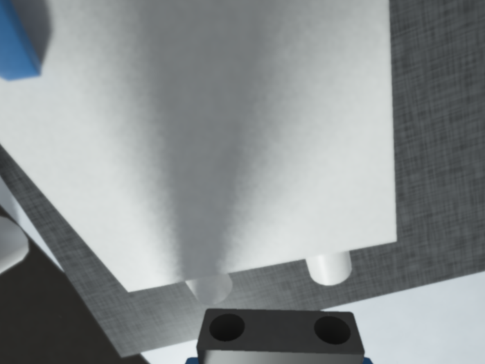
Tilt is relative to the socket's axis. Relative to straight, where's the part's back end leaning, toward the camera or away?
It's leaning toward the camera.

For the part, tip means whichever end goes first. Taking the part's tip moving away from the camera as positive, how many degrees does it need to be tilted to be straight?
-8°

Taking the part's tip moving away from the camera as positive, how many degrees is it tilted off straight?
8°

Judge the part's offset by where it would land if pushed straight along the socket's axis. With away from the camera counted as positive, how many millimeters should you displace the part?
1.2 mm

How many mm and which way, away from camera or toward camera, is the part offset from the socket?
1.2 mm toward the camera.

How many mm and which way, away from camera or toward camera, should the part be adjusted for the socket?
1.2 mm away from the camera.

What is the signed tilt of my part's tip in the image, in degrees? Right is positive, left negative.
16°

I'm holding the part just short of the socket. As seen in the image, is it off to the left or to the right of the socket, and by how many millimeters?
To the left, 2.2 mm
